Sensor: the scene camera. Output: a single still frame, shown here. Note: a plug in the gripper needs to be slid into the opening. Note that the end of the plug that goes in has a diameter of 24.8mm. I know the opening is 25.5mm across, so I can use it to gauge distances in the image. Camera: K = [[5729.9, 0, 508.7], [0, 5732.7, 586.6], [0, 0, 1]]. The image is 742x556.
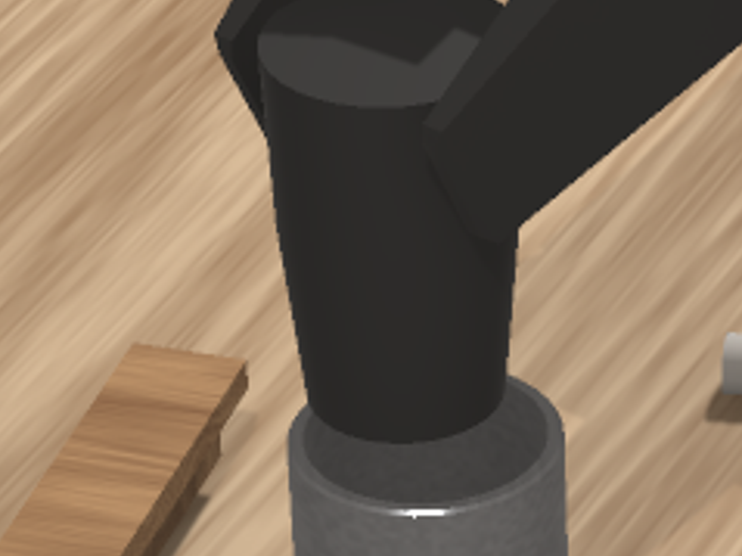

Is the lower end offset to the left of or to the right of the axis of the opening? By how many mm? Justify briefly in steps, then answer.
Lower end at [406, 388], opening at [425, 434]
Gap along the axis ≈ 4.6 mm
Pushed straight in, it lands at [407, 425]
Its miss has a component of 17.3 px to the left
Scale that way ≈ 9.64 px/mm
Offset = 17.3 / 9.64 = 1.8 mm
So: 1.8 mm left

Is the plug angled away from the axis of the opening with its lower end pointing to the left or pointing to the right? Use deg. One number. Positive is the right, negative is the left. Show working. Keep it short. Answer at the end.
Lower end at [406, 388]
30 mm back along its center line: [394, 138]
If it were straight, that would be at [394, 138]
The difference has a component of 0.0 px to the right
At about 9.96 px/mm, that's 0.0 / 9.96 = 0.0 mm
Its top leans asin(0.0 / 30) = 0° that way
So: 0

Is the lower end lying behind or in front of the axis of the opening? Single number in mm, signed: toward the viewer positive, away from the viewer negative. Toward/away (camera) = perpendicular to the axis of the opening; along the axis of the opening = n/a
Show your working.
Lower end at [406, 388], opening at [425, 434]
Gap along the axis ≈ 4.6 mm
Pushed straight in, it lands at [407, 425]
Its miss has a component of 9.9 px away from the viewer
Scale that way ≈ 5.32 px/mm
Offset = 9.9 / 5.32 = 1.9 mm
So: -1.9
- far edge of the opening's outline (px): [422, 367]
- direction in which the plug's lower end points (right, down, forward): [0.03, 0.82, 0.57]
